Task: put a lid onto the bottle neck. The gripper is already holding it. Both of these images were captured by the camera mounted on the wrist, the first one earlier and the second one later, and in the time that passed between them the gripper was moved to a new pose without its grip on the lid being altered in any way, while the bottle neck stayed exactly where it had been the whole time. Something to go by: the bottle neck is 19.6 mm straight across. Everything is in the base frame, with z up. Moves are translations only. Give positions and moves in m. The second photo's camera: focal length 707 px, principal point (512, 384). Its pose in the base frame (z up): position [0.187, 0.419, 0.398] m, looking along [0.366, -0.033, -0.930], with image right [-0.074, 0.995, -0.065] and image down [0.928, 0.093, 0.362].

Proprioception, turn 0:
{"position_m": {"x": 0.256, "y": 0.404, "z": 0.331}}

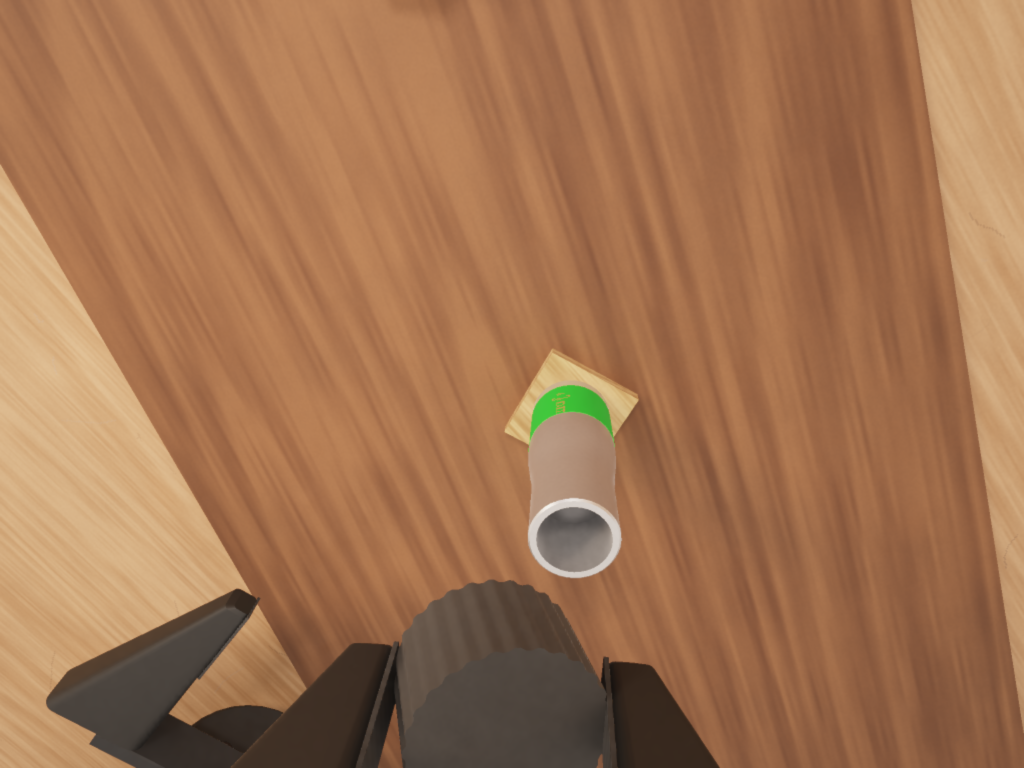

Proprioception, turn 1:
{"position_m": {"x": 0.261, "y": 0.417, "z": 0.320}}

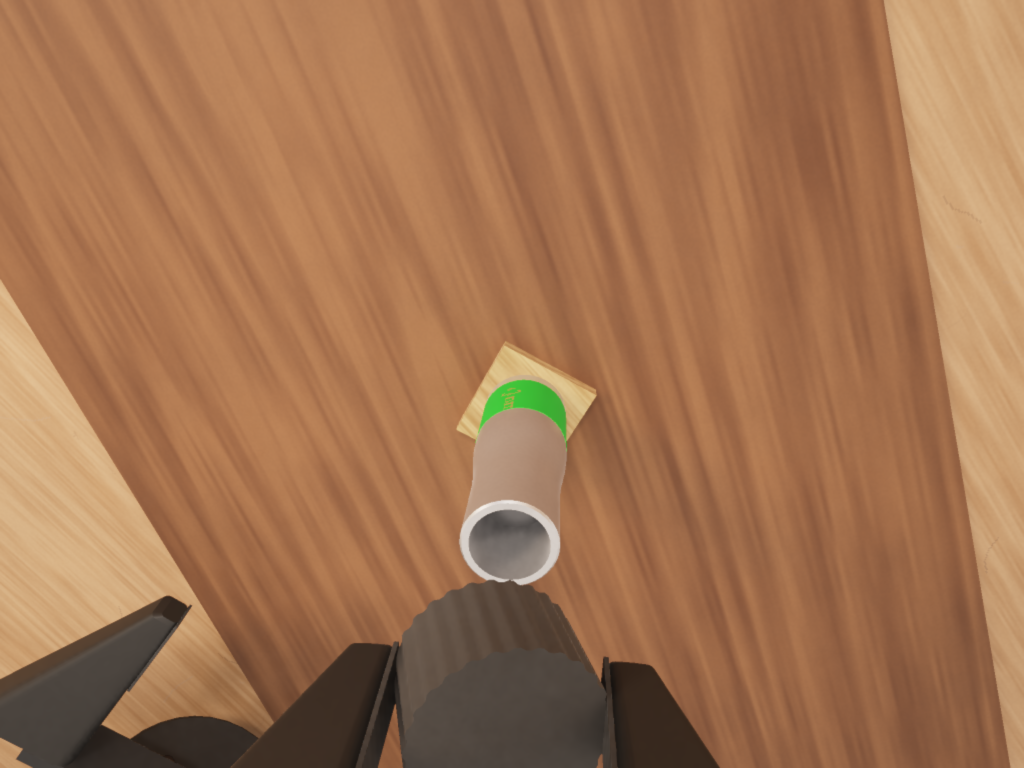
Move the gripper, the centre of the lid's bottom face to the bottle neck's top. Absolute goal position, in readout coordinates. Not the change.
{"x": 0.265, "y": 0.418, "z": 0.284}
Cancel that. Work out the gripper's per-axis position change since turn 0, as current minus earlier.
{"x": 0.005, "y": 0.013, "z": -0.011}
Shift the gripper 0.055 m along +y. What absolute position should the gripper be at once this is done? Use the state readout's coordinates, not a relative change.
{"x": 0.261, "y": 0.472, "z": 0.320}
